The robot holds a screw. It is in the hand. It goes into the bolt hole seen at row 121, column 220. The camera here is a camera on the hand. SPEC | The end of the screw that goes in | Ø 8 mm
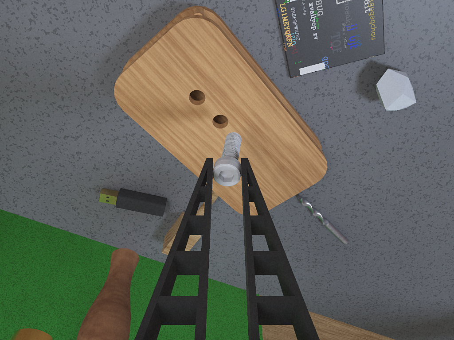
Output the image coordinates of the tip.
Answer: (233, 138)

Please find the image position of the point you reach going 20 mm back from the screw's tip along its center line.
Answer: (229, 162)

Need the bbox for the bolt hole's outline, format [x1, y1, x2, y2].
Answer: [212, 114, 228, 128]

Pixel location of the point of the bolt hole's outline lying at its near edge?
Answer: (220, 114)

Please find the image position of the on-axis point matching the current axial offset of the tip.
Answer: (219, 147)

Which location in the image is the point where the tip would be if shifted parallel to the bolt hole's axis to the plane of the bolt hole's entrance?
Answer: (233, 112)

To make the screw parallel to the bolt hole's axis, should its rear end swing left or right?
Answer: right

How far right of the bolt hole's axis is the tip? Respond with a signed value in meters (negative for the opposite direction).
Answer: +0.0071

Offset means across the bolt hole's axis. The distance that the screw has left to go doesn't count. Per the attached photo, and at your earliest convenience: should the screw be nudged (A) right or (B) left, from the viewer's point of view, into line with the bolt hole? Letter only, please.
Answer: B

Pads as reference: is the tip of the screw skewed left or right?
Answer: right

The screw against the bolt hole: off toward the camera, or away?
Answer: toward the camera
